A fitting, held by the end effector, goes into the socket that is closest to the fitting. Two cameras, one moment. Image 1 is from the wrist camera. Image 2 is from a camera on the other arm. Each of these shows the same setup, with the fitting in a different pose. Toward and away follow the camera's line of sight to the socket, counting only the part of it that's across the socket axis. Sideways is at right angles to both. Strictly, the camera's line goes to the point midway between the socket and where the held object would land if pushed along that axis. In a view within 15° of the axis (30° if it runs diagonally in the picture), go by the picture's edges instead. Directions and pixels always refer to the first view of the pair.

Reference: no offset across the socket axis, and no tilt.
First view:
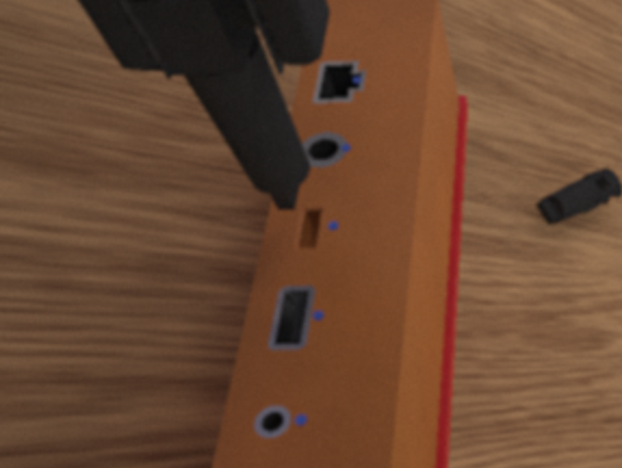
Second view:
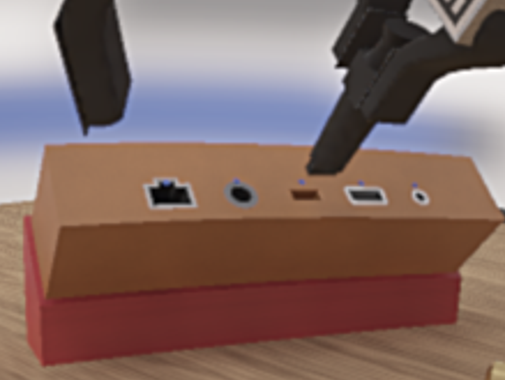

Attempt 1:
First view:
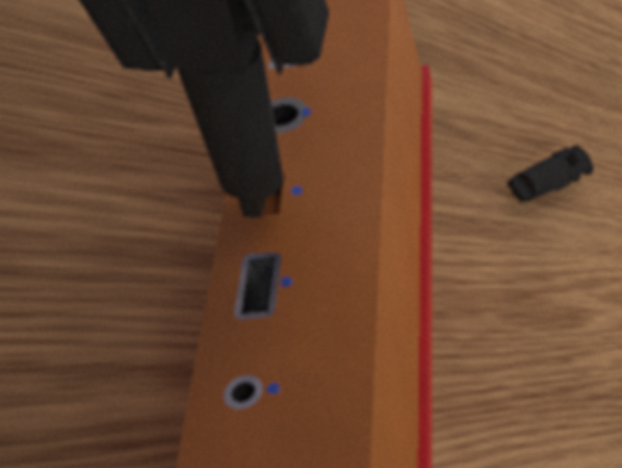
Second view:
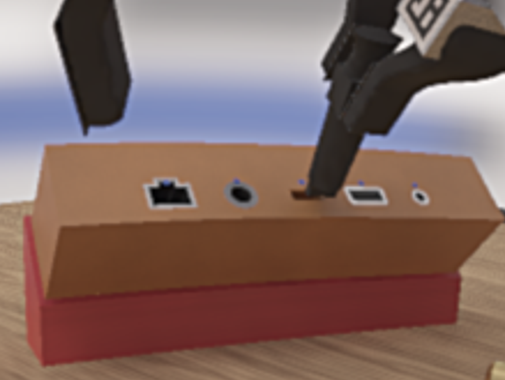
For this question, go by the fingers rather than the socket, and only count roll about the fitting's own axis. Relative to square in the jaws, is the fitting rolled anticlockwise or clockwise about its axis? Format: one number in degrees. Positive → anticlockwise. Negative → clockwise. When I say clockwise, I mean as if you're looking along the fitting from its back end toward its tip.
0.4

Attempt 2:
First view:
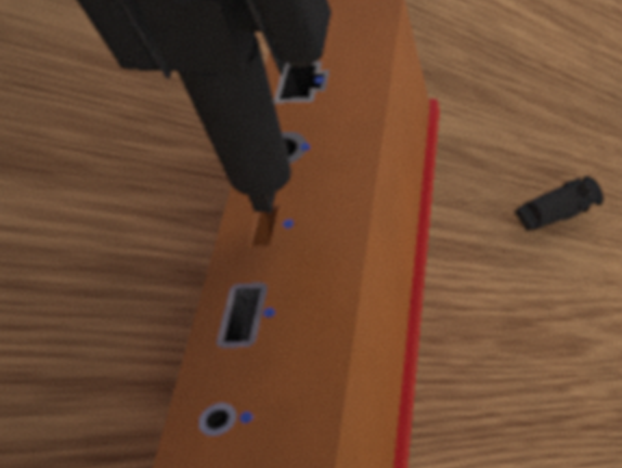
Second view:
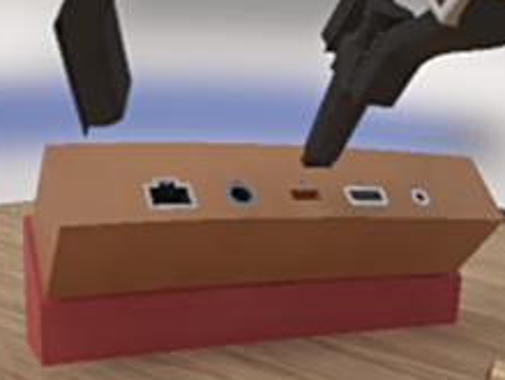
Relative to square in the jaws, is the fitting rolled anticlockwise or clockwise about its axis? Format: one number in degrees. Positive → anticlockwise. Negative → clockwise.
0.0

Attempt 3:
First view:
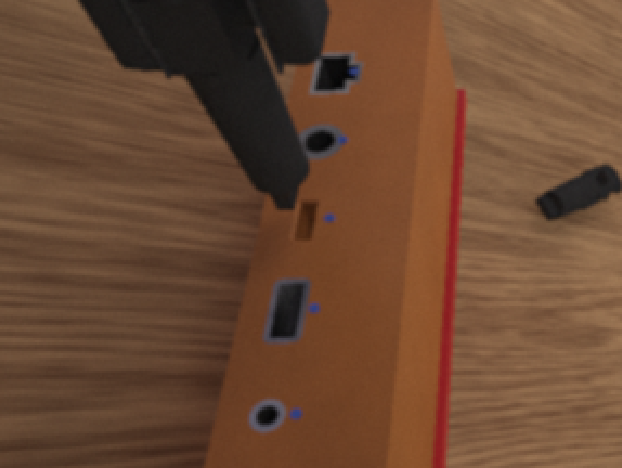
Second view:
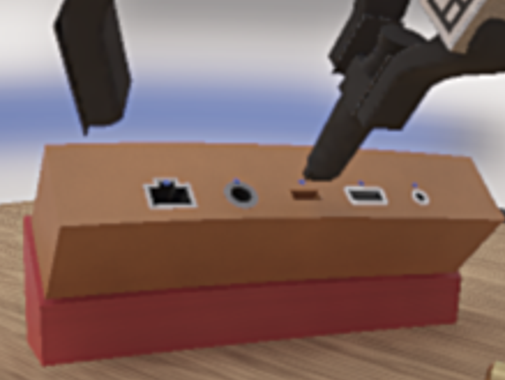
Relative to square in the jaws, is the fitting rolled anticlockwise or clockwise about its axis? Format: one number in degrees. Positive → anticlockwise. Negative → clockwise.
0.0
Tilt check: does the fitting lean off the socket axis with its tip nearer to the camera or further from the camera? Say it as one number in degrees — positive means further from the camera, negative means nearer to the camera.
0.1

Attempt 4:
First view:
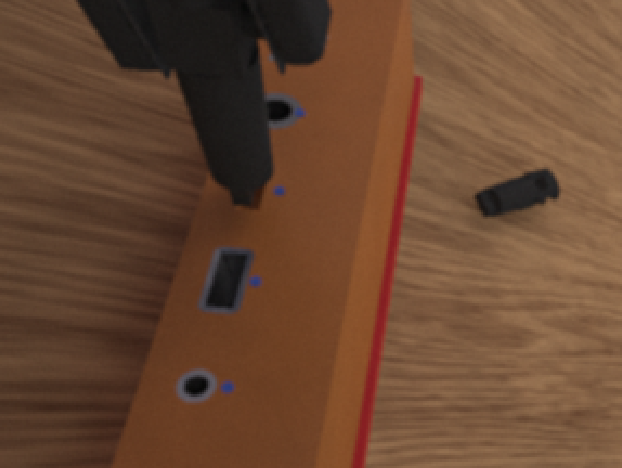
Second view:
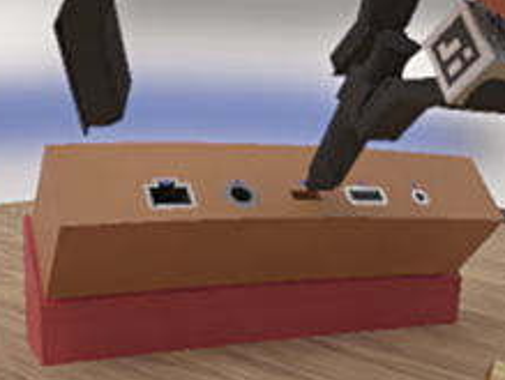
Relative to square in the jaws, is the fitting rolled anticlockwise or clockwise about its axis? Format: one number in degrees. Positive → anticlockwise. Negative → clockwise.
-0.1
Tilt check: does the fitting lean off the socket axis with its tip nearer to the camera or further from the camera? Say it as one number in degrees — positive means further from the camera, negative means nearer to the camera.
1.8

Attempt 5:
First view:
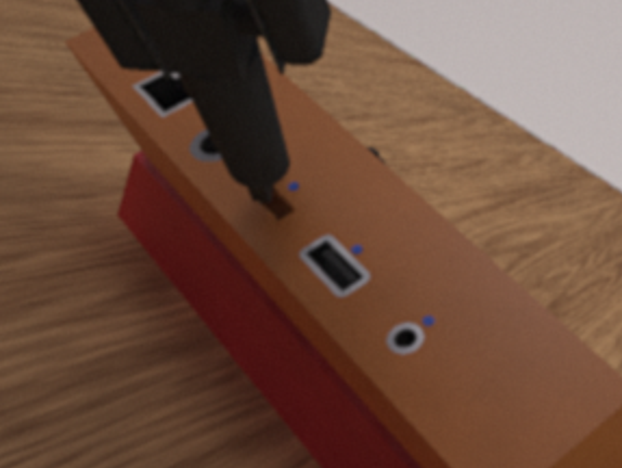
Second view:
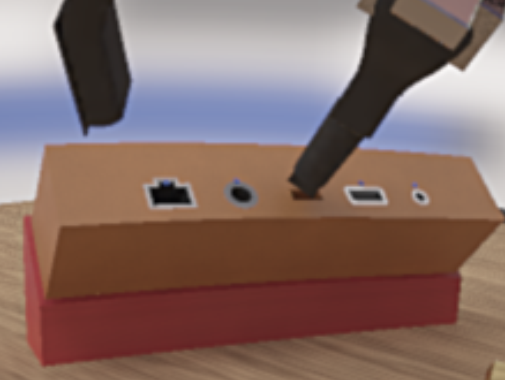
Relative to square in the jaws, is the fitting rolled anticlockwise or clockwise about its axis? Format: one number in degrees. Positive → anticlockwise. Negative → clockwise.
-2.0
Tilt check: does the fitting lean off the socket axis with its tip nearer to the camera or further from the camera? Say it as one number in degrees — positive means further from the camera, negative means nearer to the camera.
8.3
